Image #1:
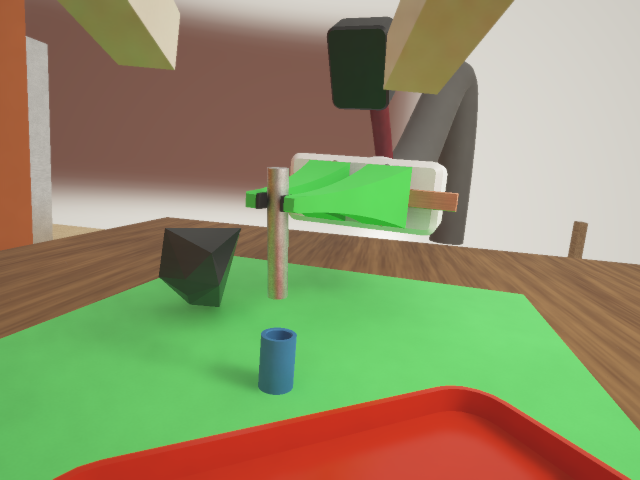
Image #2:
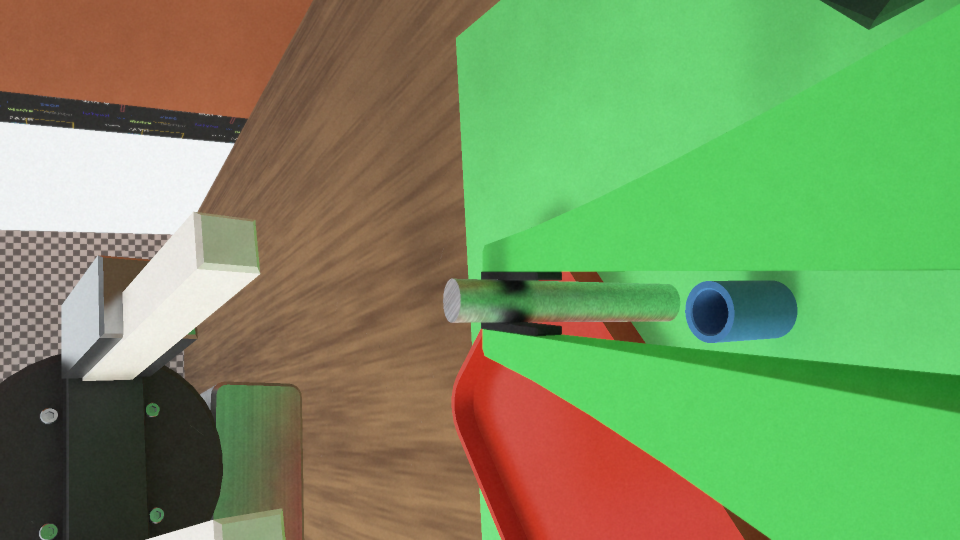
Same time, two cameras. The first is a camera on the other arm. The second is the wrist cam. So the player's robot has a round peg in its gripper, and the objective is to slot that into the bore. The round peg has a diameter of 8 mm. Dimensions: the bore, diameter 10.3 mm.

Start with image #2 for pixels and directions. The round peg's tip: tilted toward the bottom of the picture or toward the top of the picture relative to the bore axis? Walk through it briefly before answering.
Tip at (667, 302)
50 mm back along its center line: (452, 300)
If it were straight, that would be at (462, 308)
The difference has a component of 8.9 px toward the top of the picture
At about 5.59 px/mm, that's 8.9 / 5.59 = 1.6 mm
Its tail end leans asin(1.6 / 50) = 2° that way, so its tip points toward the bottom of the picture
Final answer: Down
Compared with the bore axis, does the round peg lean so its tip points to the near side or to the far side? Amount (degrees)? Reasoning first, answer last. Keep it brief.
Tip at (667, 302)
50 mm back along its center line: (452, 300)
If it were straight, that would be at (462, 308)
The difference has a component of 10.7 px to the far side
At about 2.65 px/mm, that's 10.7 / 2.65 = 4.0 mm
Its tail end leans asin(4.0 / 50) = 5° that way, so its tip points to the near side
Final answer: Near side, 5°
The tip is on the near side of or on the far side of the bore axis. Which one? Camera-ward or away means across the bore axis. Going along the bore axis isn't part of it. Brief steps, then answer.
Image #2: tip at (667, 302), bore at (708, 311)
Image #1: tip at (277, 295), bore at (279, 334)
Let g be the gap along the axis, d the offset away from image #2's camera, and s the offset downward in image #2
s ≈ -2.4 mm
In image #2 it looks 8.3 mm out along the axis: 0.66 g + 0.75 d + 0.01 s = 8.3
In image #1 it looks 14.9 mm out along the axis: 0.92 g - 0.36 d - 0.13 s = 14.9
Solving: g = 15.0 mm, d = -2.1 mm
Final answer: Near side
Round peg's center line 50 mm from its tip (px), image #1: (278, 168)
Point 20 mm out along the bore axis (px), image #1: (282, 285)
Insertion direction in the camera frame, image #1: [-0.08, 0.98, 0.17]
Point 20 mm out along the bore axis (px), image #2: (643, 314)
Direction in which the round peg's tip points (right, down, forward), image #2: [0.90, 0.03, 0.44]
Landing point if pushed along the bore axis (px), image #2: (715, 301)
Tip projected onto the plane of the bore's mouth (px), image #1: (275, 331)
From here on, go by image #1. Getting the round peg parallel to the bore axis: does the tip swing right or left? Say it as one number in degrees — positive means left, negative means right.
3
